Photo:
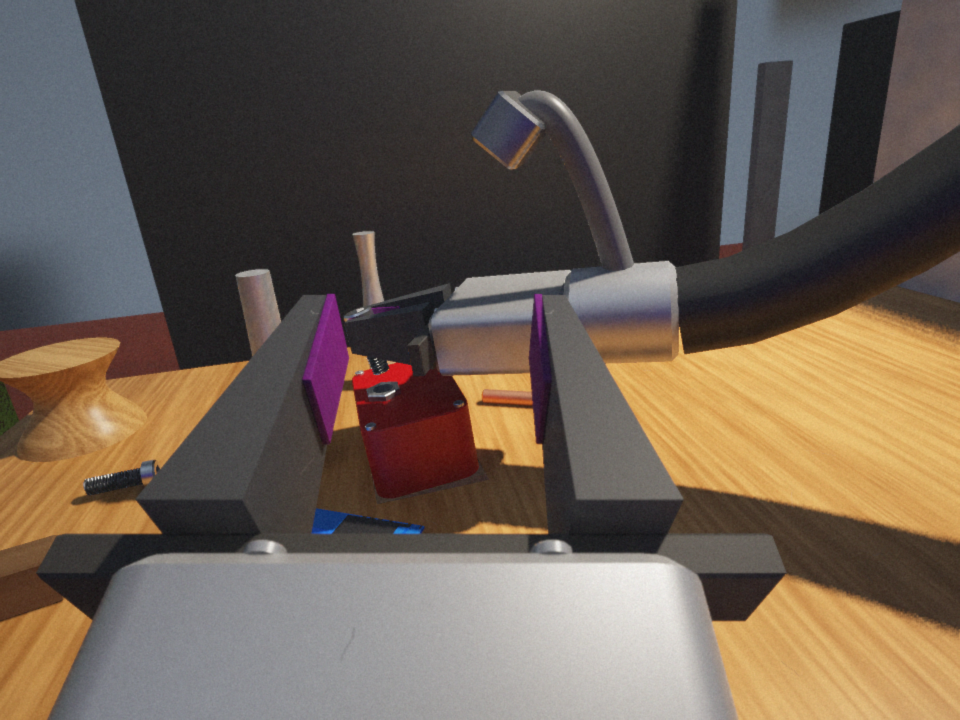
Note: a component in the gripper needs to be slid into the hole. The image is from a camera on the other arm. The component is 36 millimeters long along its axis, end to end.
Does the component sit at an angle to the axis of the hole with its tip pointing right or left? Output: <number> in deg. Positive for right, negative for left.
9
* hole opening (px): [382, 388]
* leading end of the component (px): [381, 371]
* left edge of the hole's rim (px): [373, 390]
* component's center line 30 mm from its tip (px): [361, 321]
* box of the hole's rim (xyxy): [373, 384, 392, 392]
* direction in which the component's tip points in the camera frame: [0.31, 0.89, 0.32]
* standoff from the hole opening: 10.2 mm
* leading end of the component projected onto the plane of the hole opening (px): [385, 387]
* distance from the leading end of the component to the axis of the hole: 1.4 mm
